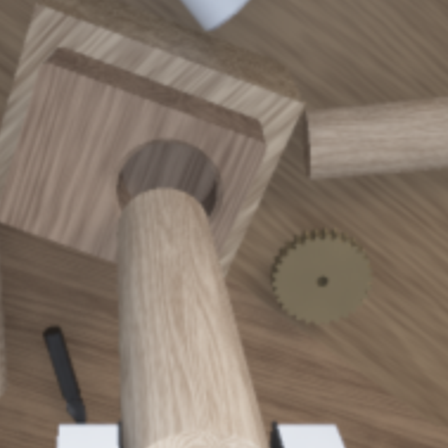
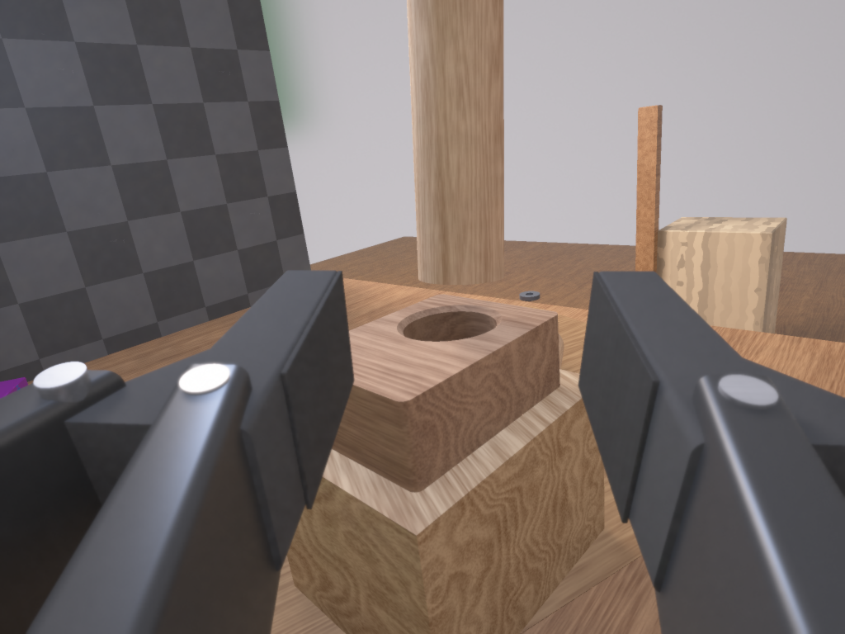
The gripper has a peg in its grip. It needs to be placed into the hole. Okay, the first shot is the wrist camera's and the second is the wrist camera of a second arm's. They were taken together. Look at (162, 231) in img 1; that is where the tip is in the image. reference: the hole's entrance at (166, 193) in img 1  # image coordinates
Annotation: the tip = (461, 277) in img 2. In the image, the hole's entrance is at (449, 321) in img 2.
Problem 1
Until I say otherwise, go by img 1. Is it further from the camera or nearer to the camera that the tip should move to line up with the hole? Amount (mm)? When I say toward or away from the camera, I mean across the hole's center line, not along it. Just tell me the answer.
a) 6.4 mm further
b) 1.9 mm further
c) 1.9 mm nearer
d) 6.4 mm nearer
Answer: d

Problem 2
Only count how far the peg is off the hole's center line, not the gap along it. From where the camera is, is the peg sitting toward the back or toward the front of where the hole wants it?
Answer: back

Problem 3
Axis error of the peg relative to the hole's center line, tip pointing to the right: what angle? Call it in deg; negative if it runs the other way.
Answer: -6

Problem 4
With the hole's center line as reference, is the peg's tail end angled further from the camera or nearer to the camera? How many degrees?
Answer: further, 1°
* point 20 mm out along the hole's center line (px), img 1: (163, 216)
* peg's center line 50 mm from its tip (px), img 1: (174, 312)
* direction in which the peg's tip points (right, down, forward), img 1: [-0.02, -0.46, 0.89]
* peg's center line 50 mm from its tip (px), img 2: (457, 123)
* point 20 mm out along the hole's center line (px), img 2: (443, 267)
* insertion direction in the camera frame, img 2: [0.12, 0.94, 0.32]
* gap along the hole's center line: 16.7 mm
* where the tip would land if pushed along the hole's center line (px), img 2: (465, 322)
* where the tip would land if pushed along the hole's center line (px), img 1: (165, 211)

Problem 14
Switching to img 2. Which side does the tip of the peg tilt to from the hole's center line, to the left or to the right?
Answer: left

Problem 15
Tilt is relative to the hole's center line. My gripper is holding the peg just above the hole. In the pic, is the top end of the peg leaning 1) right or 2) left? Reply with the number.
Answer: 1
